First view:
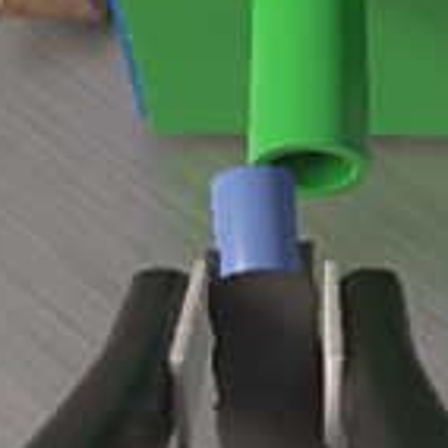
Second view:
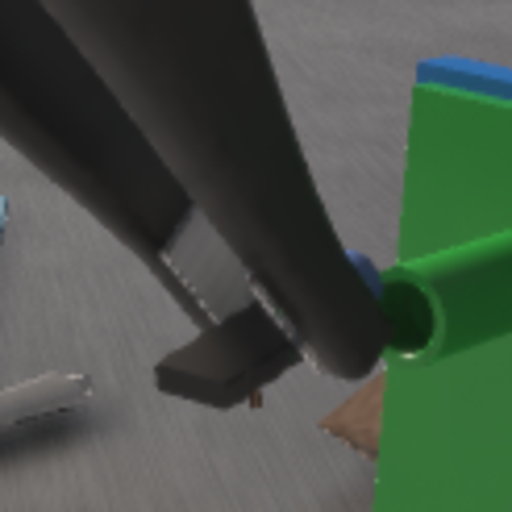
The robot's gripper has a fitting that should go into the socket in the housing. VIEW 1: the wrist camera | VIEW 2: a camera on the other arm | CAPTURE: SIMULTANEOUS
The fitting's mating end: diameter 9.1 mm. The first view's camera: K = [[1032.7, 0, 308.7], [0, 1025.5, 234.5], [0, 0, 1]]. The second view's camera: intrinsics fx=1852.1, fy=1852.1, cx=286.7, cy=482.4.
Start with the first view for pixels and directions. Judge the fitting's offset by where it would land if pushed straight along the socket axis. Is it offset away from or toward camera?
Toward
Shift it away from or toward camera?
Away
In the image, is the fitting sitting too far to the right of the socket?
No
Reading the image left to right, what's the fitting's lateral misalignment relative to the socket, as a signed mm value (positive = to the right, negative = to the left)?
-6.3 mm
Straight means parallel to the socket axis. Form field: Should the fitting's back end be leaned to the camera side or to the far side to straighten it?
The back end should be leaned 8.8° to the camera side.
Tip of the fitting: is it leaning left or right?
Left.
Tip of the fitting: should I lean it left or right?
Right.
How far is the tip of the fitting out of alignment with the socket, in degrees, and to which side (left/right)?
5.5 degrees, left
